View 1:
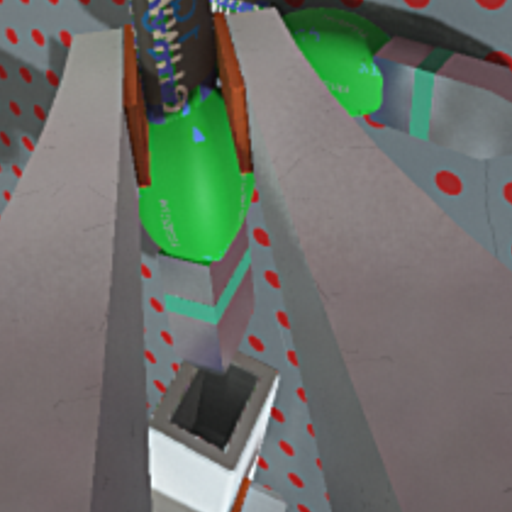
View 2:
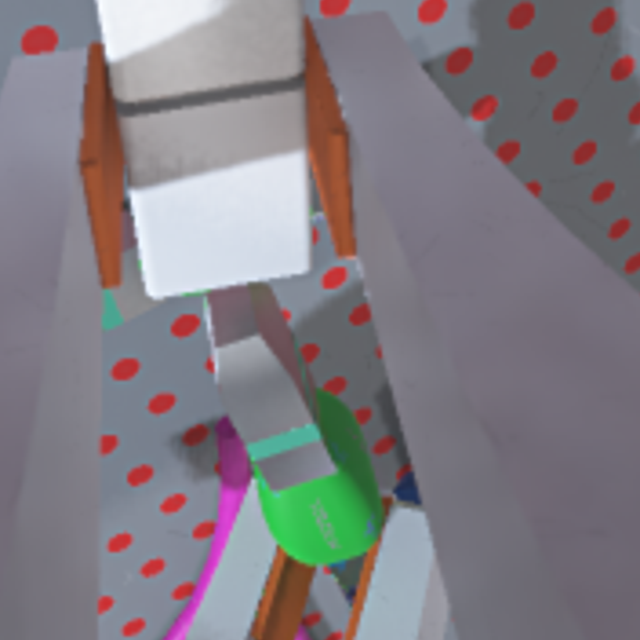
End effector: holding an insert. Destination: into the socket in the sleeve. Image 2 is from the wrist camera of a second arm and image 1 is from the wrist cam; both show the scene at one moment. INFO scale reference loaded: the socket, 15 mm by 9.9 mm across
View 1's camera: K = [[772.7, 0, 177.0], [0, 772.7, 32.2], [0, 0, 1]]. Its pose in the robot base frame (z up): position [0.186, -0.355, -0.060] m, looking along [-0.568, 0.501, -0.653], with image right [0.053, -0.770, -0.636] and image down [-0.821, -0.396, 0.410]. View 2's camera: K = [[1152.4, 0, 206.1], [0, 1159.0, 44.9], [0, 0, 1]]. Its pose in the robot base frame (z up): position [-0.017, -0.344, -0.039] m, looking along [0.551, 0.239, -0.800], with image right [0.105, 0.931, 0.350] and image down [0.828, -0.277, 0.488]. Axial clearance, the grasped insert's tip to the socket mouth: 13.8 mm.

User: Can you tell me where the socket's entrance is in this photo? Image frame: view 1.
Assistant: (215,397)
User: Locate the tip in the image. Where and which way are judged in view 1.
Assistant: (219,353)
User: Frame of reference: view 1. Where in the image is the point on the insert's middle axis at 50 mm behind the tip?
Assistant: (181,76)
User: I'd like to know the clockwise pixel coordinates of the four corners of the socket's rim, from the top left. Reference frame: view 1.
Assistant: (208,350), (259,376), (224,449), (169,419)
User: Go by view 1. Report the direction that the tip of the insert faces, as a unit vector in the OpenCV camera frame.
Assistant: [0.12, 0.90, 0.42]
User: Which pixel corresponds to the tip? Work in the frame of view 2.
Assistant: (231,312)
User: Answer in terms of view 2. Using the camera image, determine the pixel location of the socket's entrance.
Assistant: (215,208)
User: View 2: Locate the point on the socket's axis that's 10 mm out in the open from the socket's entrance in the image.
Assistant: (222,275)
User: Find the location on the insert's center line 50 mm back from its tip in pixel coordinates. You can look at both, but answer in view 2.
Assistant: (345,534)
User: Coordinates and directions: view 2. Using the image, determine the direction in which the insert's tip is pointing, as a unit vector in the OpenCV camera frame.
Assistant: [-0.32, -0.73, -0.60]
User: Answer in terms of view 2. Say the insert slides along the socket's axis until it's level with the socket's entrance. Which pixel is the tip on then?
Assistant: (221,221)
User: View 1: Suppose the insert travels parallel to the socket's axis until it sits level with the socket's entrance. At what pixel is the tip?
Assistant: (209,405)
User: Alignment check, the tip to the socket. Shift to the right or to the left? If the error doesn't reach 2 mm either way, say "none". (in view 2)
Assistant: none
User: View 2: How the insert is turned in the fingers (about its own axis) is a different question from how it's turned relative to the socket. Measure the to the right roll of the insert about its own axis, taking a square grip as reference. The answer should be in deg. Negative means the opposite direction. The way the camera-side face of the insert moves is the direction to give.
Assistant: 30
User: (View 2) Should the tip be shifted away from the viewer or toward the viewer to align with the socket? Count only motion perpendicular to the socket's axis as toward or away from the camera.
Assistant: away
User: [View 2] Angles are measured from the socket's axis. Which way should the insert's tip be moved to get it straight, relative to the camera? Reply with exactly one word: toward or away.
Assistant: away
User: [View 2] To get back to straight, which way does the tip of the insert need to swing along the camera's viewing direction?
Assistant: Away from the camera
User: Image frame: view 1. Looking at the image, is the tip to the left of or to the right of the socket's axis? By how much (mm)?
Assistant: left, 0.9 mm
